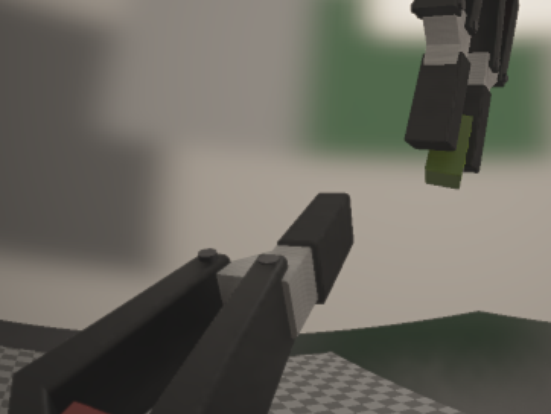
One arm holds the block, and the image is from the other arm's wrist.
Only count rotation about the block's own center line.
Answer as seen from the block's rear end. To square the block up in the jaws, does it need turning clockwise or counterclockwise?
Clockwise
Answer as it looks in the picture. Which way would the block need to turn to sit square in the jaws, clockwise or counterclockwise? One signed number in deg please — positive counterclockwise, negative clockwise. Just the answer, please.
22
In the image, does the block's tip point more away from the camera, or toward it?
Toward
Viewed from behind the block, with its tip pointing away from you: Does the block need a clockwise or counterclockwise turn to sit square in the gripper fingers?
Clockwise
